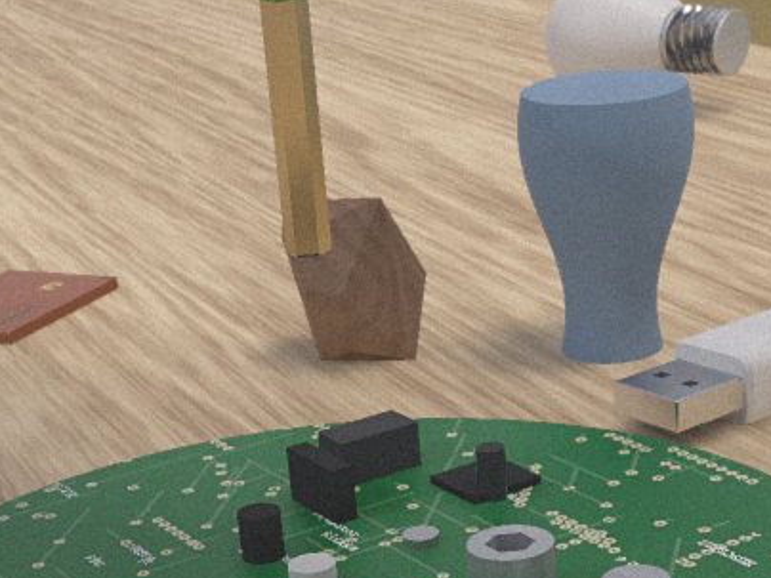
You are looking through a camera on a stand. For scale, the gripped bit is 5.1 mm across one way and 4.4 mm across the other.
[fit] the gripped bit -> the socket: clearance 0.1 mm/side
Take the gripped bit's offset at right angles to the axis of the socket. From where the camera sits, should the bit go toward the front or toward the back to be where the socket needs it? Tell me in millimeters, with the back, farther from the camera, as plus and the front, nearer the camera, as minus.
-26 mm

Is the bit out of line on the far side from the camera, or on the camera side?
On the far side from the camera, 26 mm.

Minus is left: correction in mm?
19 mm

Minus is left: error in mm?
-19 mm

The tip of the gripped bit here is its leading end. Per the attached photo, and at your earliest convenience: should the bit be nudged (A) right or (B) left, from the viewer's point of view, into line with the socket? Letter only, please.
A
